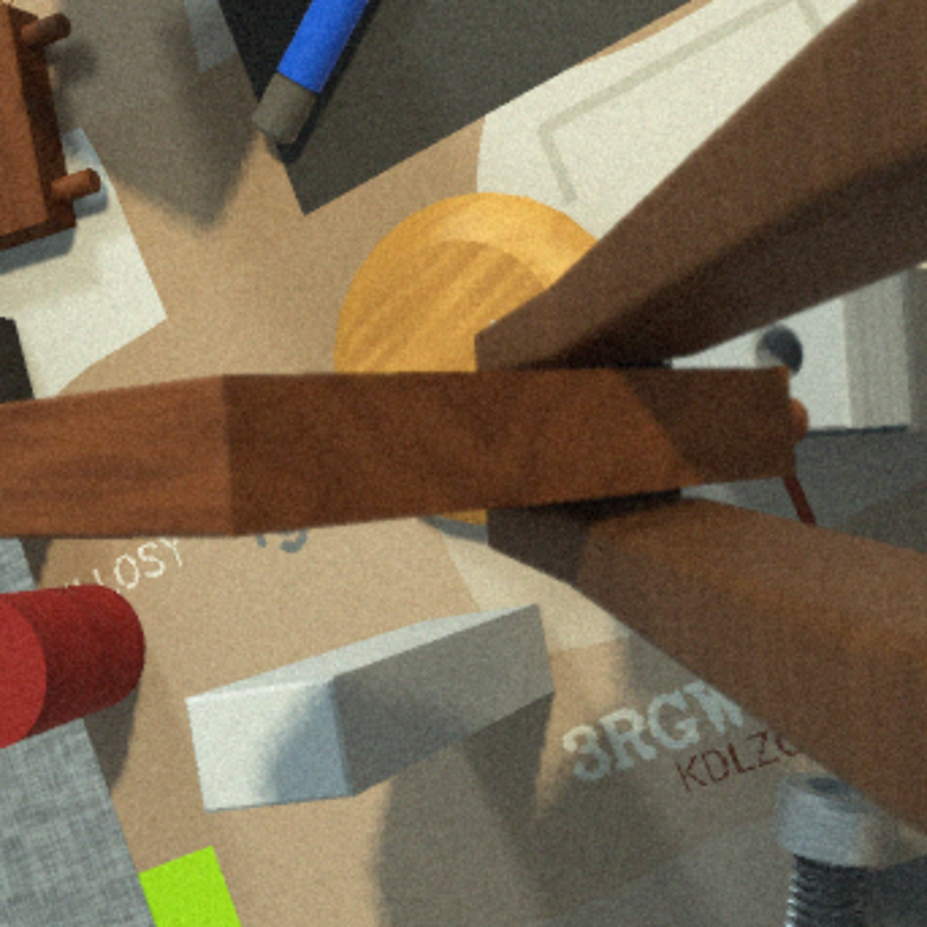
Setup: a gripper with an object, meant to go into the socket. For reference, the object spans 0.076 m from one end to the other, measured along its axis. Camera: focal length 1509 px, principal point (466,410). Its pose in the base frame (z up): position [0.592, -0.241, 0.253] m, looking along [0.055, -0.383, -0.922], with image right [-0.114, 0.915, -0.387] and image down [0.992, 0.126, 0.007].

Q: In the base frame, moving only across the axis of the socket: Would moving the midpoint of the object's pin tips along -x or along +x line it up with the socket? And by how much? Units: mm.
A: 6 mm -x
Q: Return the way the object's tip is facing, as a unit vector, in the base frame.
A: [-0.07, 0.35, -0.93]
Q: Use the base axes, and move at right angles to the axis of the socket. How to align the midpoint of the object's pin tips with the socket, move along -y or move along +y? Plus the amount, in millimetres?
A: 4 mm -y
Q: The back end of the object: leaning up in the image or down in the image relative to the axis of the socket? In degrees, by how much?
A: 0 degrees
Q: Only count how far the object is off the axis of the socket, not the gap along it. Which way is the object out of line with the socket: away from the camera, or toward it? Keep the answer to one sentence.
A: It is out of line toward the camera.
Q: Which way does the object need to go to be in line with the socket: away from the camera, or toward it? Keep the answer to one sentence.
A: It needs to go away from the camera.
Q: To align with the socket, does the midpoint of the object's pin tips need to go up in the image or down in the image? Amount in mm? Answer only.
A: 7 mm up
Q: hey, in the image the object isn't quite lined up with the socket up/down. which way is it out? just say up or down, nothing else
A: down
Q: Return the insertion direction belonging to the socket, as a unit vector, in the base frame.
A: [-0.07, 0.35, -0.93]
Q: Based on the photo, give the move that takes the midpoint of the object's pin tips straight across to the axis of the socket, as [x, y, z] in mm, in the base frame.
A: [-6.1, -4.0, -1.1]
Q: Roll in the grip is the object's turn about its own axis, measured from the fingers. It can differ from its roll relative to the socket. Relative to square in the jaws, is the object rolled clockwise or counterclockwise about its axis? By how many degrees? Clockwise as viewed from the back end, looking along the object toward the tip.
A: 0 degrees
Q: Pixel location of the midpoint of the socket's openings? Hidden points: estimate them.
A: (650,369)
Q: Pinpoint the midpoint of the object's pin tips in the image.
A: (661,429)
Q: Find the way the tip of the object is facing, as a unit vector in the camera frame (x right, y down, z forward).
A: [0.69, -0.03, 0.72]
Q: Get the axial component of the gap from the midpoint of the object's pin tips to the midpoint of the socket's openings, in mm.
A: 3
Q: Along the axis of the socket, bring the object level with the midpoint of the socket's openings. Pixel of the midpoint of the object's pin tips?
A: (676,428)
